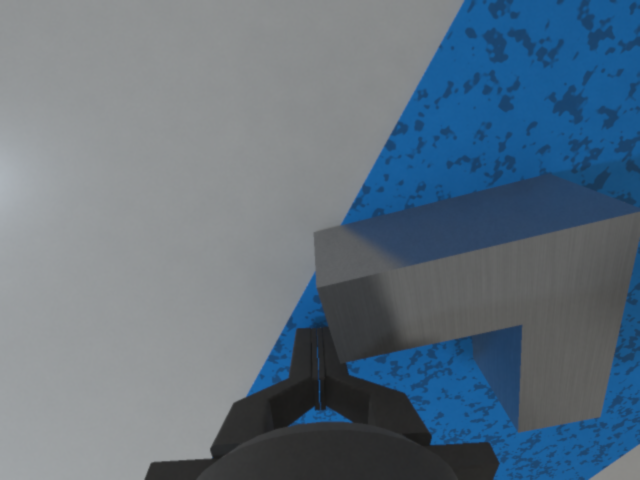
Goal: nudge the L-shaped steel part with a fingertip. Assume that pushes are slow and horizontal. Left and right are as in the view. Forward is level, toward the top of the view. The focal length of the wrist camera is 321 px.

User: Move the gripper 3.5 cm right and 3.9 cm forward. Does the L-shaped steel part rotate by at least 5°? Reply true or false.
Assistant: true
